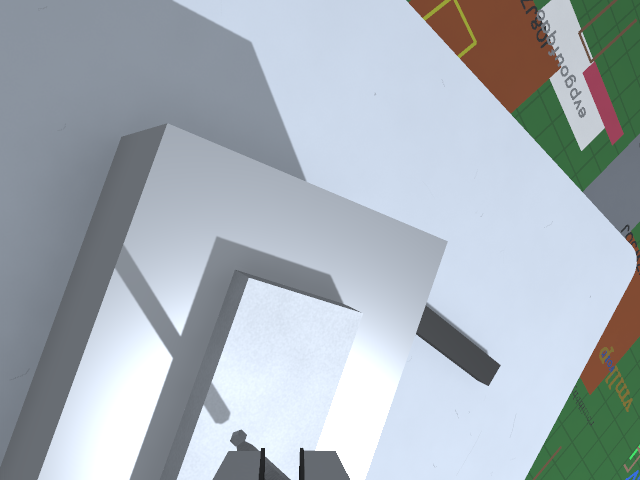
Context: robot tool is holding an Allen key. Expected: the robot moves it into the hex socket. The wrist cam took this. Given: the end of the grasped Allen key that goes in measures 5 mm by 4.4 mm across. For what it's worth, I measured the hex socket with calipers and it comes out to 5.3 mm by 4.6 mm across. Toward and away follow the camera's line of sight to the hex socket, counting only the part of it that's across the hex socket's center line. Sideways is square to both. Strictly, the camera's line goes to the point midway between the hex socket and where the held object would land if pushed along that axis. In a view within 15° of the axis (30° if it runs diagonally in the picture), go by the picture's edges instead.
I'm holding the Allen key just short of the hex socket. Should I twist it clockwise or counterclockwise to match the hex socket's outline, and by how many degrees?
Clockwise, 18 degrees.
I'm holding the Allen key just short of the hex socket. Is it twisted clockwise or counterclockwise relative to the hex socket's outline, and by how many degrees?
Counterclockwise, 18 degrees.
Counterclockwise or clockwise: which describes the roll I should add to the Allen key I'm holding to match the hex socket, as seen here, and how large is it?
Clockwise, 18°.
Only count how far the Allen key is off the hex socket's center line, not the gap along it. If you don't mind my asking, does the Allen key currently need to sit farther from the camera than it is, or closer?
farther
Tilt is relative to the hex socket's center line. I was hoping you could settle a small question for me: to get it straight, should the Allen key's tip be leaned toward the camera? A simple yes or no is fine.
Yes
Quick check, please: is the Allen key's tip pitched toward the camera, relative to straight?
No
